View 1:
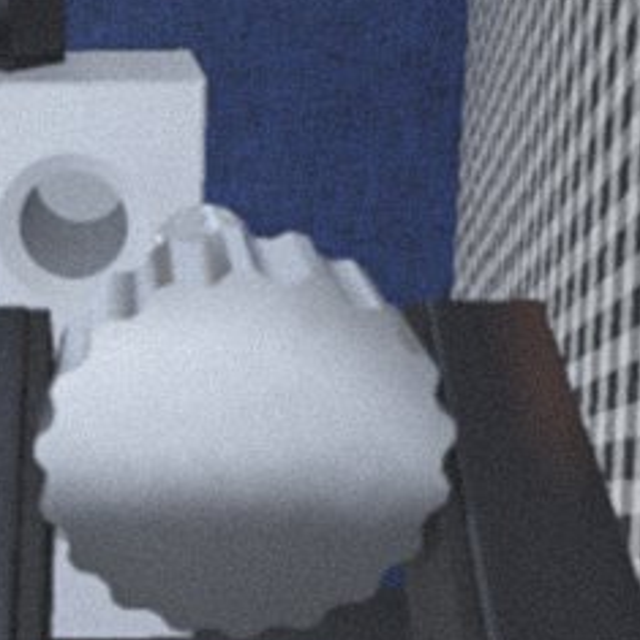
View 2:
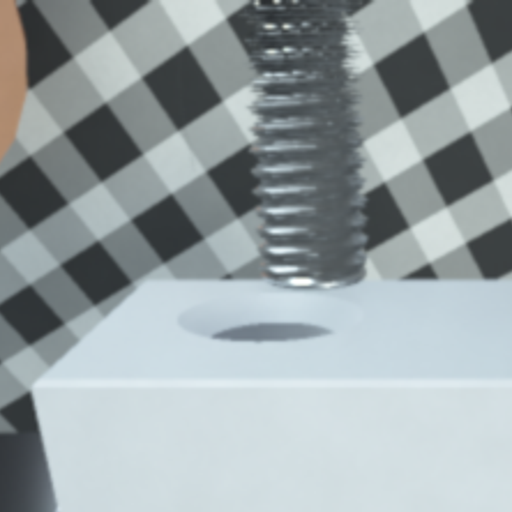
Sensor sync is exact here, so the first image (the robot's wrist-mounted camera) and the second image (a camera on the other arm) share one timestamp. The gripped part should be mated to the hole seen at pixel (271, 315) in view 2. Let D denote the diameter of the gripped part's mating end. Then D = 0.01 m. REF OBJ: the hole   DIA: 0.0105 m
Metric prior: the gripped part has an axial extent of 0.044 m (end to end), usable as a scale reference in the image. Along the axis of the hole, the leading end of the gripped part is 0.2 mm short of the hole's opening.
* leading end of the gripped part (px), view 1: (201, 254)
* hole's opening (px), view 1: (72, 231)
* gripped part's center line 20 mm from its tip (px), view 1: (215, 327)
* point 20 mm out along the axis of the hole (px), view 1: (61, 298)
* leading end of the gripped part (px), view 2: (314, 277)
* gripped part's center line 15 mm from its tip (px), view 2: (305, 88)
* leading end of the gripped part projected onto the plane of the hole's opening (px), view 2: (314, 279)
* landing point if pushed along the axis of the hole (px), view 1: (201, 254)
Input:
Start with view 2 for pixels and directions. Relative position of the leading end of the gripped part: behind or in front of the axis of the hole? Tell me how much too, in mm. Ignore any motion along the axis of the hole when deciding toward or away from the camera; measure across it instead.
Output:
11.8 mm behind
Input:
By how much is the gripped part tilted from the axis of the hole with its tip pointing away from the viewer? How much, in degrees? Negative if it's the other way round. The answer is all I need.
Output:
0.9
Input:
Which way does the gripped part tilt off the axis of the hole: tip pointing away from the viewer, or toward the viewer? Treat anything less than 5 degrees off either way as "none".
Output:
none
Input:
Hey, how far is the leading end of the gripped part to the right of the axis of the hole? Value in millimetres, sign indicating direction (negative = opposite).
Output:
3.8
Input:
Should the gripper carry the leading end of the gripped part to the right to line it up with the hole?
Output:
no
